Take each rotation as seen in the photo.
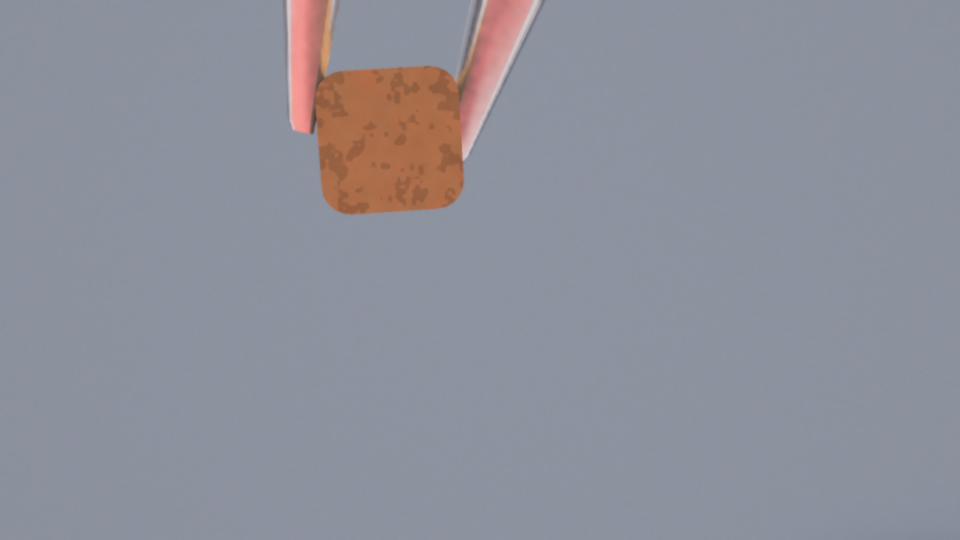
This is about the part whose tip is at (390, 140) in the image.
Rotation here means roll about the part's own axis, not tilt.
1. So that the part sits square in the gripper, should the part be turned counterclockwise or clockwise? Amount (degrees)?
Clockwise, 16°
